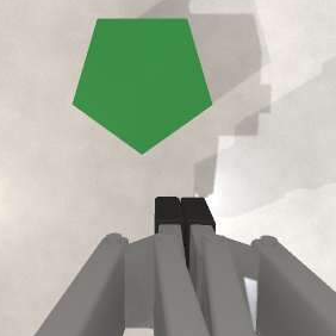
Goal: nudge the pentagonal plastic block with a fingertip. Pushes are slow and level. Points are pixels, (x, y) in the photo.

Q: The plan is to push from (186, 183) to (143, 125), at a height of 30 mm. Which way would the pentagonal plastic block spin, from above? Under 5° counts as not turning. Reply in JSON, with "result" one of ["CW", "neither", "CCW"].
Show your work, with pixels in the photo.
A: In the photo, it goes mostly up.
The center of mass is at (143, 82).
The push's line passes left of the center of mass.
Pushing up, left of the center of mass, turns it clockwise.
Answer: {"result": "CW"}
